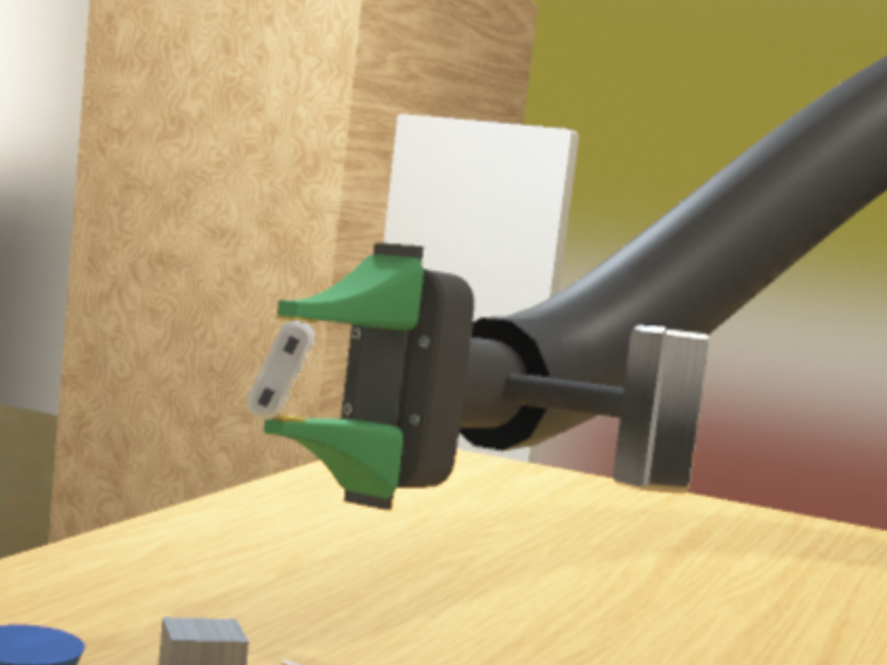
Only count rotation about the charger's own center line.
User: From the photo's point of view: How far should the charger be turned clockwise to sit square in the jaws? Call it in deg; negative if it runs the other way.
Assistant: -19
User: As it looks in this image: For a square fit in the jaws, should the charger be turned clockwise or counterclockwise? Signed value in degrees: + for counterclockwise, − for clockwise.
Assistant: 19
